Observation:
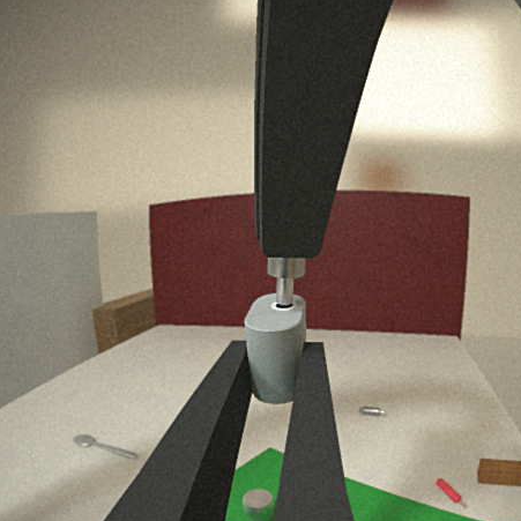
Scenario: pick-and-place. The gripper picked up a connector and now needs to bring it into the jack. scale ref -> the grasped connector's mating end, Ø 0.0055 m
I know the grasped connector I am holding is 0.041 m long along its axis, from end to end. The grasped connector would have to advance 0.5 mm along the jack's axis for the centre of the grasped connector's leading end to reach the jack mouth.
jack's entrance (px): x=284, y=305
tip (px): x=284, y=304
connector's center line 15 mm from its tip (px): x=286, y=260
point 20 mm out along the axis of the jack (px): x=282, y=247
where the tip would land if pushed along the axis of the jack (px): x=284, y=305
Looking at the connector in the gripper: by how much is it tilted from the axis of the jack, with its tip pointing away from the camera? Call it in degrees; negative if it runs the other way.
0
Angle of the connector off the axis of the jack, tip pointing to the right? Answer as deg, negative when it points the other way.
-5
